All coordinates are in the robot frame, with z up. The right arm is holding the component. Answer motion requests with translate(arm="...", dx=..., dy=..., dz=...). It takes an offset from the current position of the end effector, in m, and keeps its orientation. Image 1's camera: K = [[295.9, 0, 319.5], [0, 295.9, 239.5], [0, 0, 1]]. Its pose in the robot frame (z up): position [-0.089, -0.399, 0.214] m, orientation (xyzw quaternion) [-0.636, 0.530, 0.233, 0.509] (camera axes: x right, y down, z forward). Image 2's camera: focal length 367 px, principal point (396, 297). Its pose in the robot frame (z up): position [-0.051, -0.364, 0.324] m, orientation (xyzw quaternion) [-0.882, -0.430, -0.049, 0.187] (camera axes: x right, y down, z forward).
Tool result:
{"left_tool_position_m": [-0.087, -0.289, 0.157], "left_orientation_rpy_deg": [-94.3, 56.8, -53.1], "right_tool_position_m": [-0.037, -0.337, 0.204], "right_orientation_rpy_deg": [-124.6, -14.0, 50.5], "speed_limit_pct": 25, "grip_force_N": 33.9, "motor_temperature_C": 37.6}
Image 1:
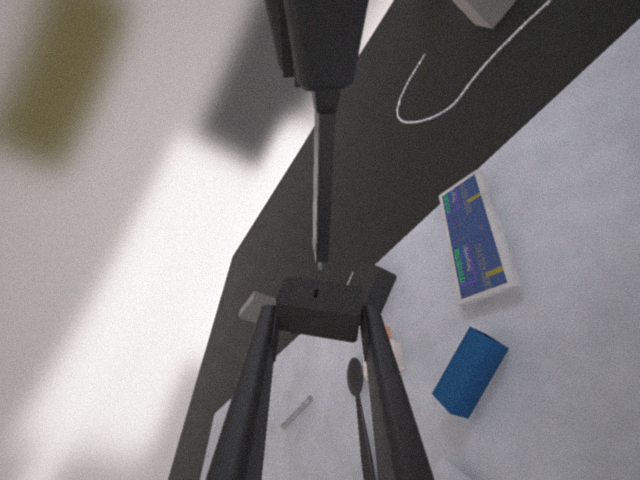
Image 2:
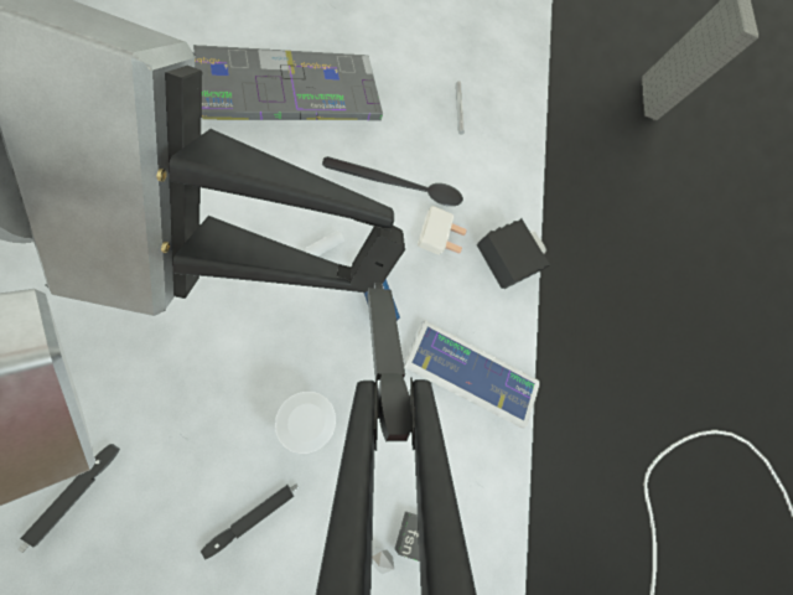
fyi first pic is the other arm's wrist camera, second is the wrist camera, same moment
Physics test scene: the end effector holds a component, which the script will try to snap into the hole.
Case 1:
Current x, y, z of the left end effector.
[-0.087, -0.289, 0.157]
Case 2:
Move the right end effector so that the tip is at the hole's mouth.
translate(arm="right", dx=-0.008, dy=0.009, dz=-0.006)
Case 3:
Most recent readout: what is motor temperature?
37.6 C
